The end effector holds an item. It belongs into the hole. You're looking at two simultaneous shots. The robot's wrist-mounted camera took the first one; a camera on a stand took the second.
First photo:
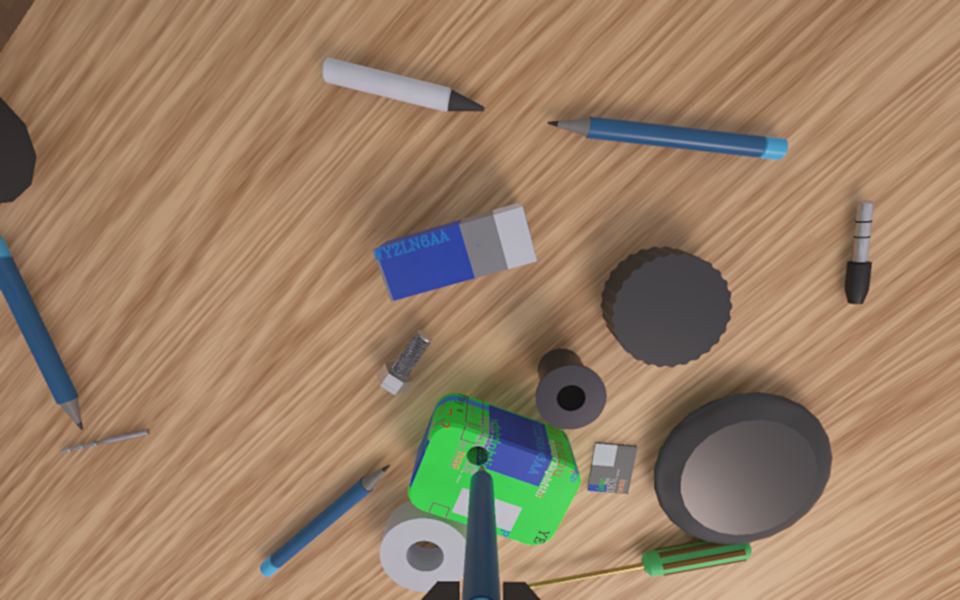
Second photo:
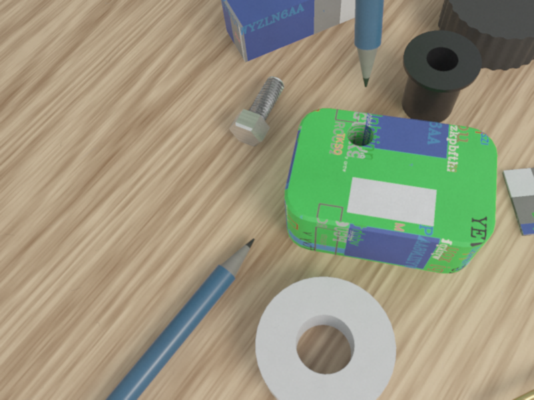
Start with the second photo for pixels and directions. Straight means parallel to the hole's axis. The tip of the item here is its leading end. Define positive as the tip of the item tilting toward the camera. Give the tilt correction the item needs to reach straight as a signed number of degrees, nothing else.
-16
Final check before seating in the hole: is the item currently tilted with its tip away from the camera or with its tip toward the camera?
It is tilted with its tip 16° toward the camera.
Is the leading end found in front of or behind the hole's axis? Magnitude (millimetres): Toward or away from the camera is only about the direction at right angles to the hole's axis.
9 mm behind
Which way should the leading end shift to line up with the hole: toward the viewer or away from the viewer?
toward
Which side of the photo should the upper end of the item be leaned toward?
The right.
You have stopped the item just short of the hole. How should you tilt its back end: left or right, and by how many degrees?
Right, 6°
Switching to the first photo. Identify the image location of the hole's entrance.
(477, 455)
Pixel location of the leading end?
(481, 466)
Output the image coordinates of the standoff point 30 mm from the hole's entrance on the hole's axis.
(476, 497)
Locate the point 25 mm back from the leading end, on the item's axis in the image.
(481, 488)
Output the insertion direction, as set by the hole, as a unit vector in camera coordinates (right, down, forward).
[0.01, -0.27, 0.96]
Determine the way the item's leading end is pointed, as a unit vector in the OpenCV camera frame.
[0.01, 0.02, 1.00]
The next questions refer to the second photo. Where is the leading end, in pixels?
(365, 86)
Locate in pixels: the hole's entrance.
(360, 134)
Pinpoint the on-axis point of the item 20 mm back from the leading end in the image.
(367, 40)
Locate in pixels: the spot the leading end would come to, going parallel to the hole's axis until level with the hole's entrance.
(360, 117)
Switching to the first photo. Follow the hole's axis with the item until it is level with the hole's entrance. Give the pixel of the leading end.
(482, 440)
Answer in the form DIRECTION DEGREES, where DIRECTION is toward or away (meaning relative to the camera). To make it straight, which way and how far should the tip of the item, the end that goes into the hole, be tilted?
toward 17
